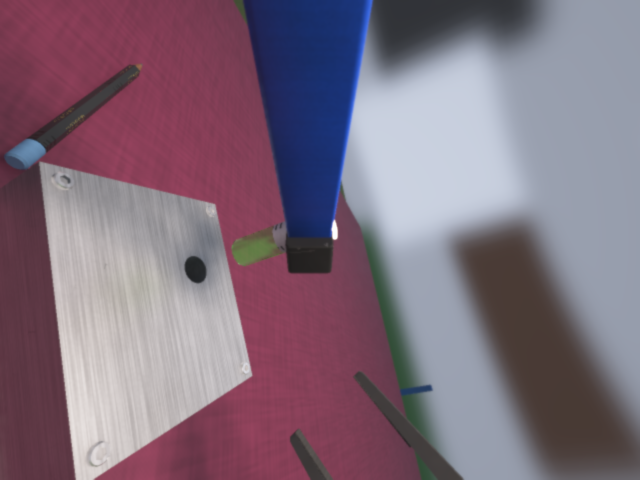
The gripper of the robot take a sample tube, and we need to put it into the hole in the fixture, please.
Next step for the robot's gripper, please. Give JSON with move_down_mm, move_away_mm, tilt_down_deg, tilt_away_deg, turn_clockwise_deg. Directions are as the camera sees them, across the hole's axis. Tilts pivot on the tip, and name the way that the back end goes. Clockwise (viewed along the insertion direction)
{"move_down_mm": 0.3, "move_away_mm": -0.3, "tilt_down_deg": 0, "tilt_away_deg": 0, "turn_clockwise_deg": 0}
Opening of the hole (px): [196, 269]
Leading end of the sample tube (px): [240, 253]
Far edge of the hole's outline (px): [205, 266]
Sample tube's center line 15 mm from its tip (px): [268, 243]
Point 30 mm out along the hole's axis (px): [247, 251]
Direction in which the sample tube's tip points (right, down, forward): [-0.89, 0.30, 0.33]
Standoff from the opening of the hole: 25.9 mm
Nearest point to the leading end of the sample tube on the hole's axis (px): [240, 253]
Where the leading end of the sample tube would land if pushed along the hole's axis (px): [196, 268]
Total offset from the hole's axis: 0.4 mm
